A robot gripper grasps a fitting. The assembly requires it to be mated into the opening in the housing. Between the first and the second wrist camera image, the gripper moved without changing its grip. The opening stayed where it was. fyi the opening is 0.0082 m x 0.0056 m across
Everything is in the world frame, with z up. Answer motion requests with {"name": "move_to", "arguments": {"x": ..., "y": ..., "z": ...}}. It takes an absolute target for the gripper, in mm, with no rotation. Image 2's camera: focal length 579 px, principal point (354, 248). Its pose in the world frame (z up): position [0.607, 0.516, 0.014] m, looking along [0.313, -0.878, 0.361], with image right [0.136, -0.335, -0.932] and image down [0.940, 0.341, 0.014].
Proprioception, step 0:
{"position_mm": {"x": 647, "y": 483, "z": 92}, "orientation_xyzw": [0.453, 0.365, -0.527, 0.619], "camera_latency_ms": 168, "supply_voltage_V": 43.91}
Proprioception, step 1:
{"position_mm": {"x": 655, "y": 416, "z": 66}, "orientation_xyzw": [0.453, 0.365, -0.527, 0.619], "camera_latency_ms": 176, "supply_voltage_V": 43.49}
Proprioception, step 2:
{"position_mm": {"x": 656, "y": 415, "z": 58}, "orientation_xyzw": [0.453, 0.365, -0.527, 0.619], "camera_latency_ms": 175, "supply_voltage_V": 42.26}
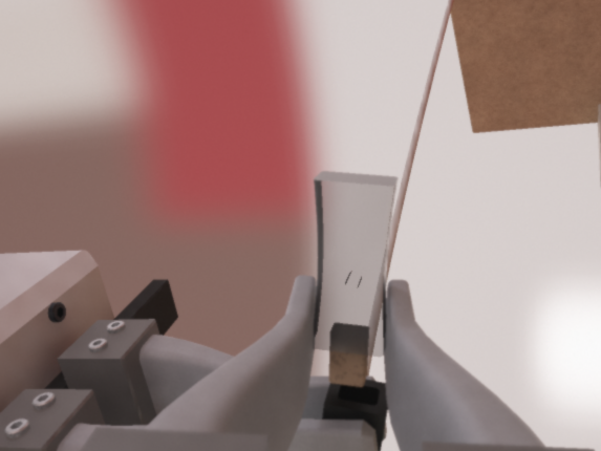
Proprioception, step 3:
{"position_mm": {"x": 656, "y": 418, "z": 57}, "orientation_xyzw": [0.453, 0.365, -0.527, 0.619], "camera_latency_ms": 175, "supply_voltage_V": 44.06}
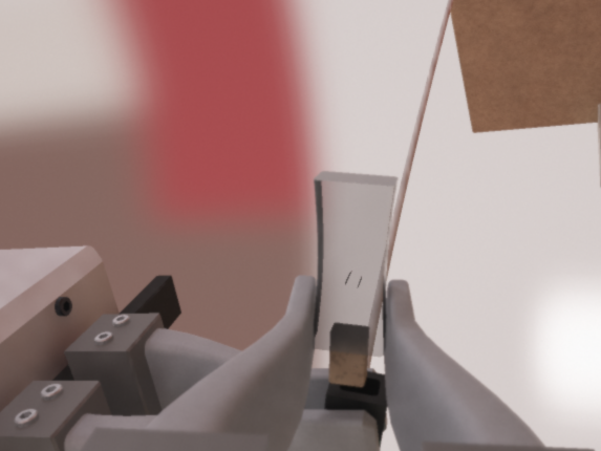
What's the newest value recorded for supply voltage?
44.06 V
